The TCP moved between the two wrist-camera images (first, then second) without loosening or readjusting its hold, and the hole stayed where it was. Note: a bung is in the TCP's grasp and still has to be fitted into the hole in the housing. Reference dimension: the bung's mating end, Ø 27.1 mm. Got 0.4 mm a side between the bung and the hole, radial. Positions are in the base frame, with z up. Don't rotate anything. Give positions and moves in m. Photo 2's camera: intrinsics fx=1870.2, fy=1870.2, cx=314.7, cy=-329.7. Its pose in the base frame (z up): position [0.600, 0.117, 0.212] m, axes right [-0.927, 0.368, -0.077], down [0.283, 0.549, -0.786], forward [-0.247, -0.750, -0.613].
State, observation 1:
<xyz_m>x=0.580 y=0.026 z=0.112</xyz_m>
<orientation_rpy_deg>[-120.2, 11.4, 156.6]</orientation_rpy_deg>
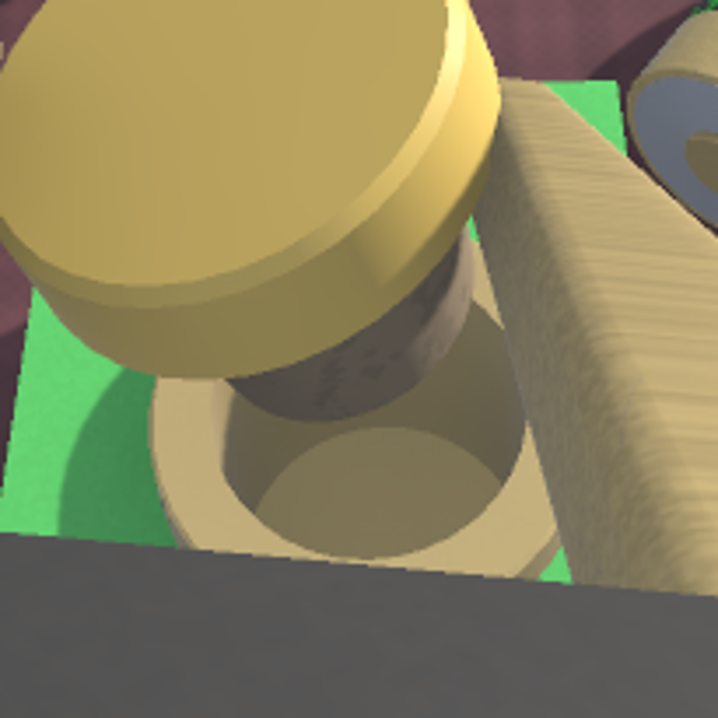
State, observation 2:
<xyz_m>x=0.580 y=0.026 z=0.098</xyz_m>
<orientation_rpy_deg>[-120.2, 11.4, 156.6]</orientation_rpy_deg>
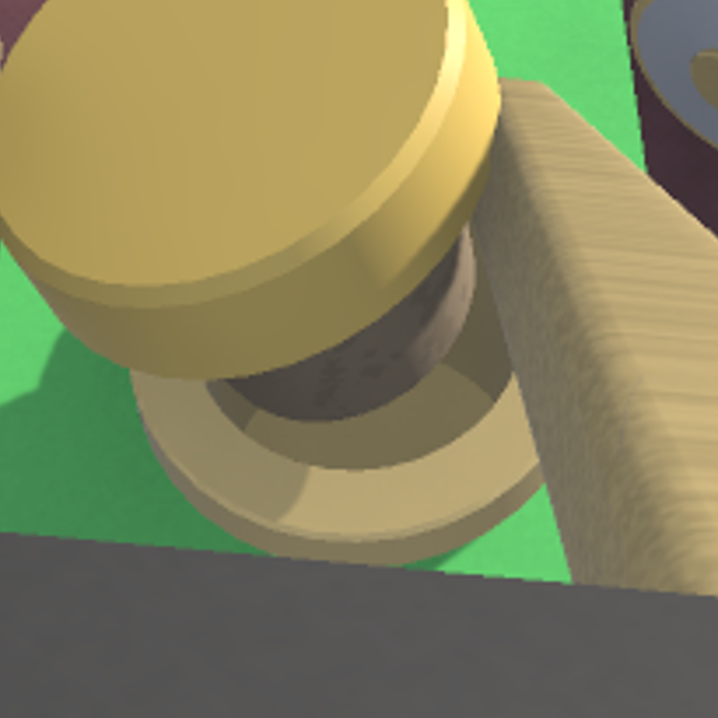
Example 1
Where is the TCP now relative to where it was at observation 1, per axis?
x=0.000 y=0.000 z=-0.014

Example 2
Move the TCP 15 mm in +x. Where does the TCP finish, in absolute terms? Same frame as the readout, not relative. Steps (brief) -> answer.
Now at x=0.580 y=0.026 z=0.098
Move by x=0.015 y=0.000 z=0.000
x: 0.580 + 0.015 = 0.595
y: 0.026 + 0.000 = 0.026
z: 0.098 + 0.000 = 0.098
Answer: x=0.595 y=0.026 z=0.098

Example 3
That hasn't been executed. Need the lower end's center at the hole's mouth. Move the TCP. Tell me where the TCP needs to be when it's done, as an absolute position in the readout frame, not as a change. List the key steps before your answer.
Now at x=0.580 y=0.026 z=0.098
Move by x=-0.001 y=0.000 z=-0.004
x: 0.580 - 0.001 = 0.579
y: 0.026 + 0.000 = 0.026
z: 0.098 - 0.004 = 0.094
Answer: x=0.579 y=0.026 z=0.094
